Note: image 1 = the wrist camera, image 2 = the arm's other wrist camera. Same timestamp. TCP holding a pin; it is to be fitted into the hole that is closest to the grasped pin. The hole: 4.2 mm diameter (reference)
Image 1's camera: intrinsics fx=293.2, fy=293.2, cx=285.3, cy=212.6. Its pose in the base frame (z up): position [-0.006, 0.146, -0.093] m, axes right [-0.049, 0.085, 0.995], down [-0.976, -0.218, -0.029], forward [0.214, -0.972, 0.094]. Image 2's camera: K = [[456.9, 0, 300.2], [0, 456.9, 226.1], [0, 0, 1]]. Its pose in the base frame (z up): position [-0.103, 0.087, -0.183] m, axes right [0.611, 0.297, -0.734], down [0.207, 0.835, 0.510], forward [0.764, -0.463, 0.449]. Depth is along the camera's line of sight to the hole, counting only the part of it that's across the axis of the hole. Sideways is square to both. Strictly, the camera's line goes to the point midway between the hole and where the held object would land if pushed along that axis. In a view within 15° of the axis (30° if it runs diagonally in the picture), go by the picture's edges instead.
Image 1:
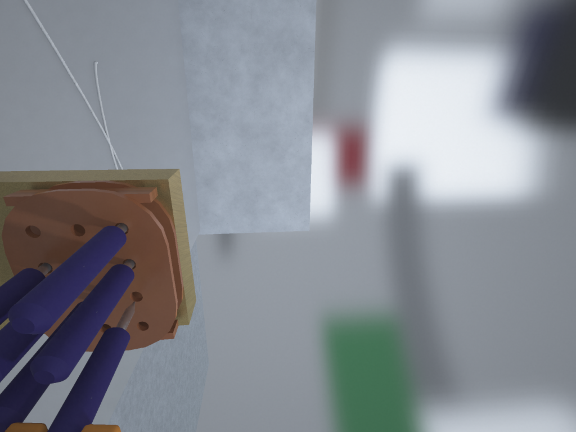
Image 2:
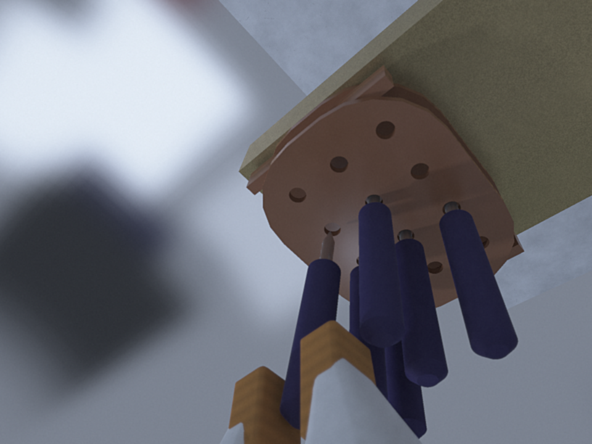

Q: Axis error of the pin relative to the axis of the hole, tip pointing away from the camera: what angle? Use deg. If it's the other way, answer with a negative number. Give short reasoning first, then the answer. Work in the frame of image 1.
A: Tip at (134, 302)
30 mm back along its center line: (93, 382)
If it were straight, that would be at (88, 379)
The difference has a component of 1.6 px further from the camera
At about 3.01 px/mm, that's 1.6 / 3.01 = 0.5 mm
Its back end leans asin(0.5 / 30) = 1° that way, so its tip points nearer to the camera
=> -1
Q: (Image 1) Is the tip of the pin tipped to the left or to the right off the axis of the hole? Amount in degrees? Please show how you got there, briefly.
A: Tip at (134, 302)
30 mm back along its center line: (93, 382)
If it were straight, that would be at (88, 379)
The difference has a component of 5.5 px to the right
At about 4.26 px/mm, that's 5.5 / 4.26 = 1.3 mm
Its back end leans asin(1.3 / 30) = 2° that way, so its tip points to the left
=> Left, 2°
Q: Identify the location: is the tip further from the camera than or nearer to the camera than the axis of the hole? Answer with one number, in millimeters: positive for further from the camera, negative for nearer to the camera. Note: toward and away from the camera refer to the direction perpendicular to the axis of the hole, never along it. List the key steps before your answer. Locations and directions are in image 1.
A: Image 1: tip at (134, 302), hole at (136, 296)
Image 2: tip at (330, 232), hole at (332, 229)
Let g be the gap along the axis, d the offset away from image 1's camera, and s the offset to the right in image 1
s ≈ 0.4 mm
In image 1 it looks 1.7 mm out along the axis: 0.66 g + 0.75 d = 1.7
In image 2 it looks 0.7 mm out along the axis: 0.58 g - 0.8 d + 0.14 s = 0.7
Solving: g = 1.9 mm, d = 0.6 mm
=> 0.6
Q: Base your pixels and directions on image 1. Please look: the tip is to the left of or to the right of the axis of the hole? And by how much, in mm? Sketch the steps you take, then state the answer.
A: Tip at (134, 302), hole at (136, 296)
Gap along the axis ≈ 1.9 mm
Pushed straight in, it lands at (136, 298)
Its miss has a component of 1.1 px to the right
Scale that way ≈ 3.01 px/mm
Offset = 1.1 / 3.01 = 0.4 mm
=> Right, 0.4 mm
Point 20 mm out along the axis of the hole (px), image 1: (110, 340)
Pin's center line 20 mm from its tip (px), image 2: (322, 286)
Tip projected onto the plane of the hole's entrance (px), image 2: (330, 227)
